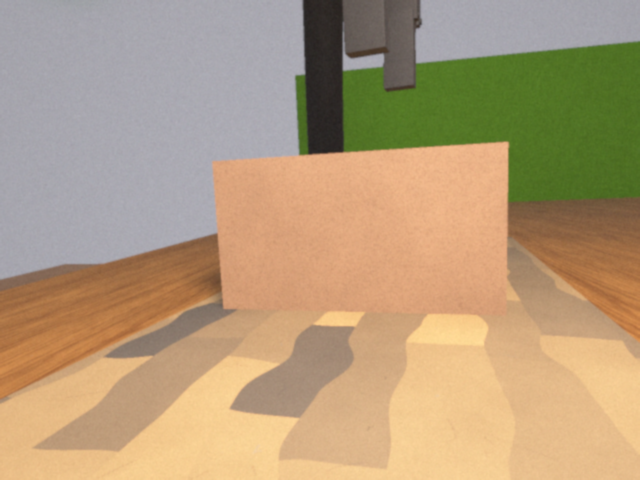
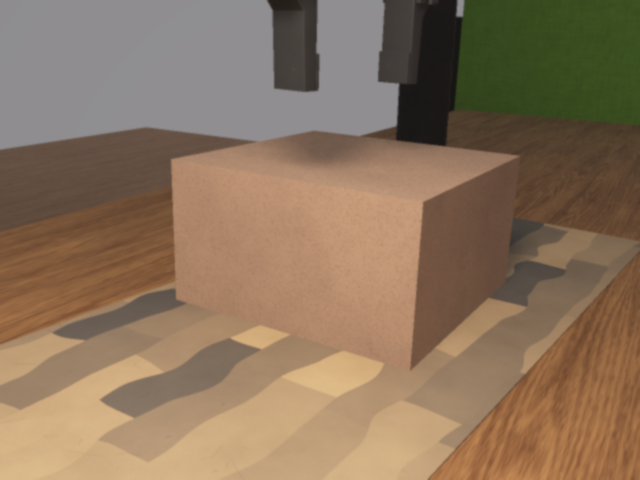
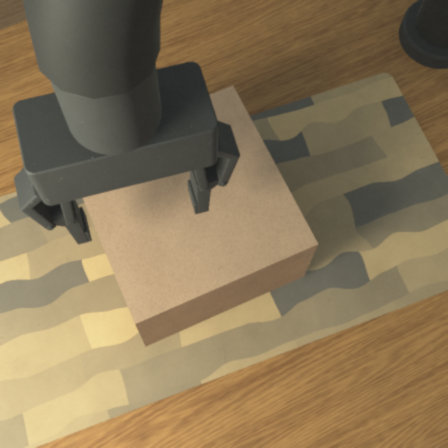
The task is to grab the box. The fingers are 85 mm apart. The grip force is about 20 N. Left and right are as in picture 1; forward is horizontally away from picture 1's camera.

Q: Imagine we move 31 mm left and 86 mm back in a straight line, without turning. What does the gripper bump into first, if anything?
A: Nothing
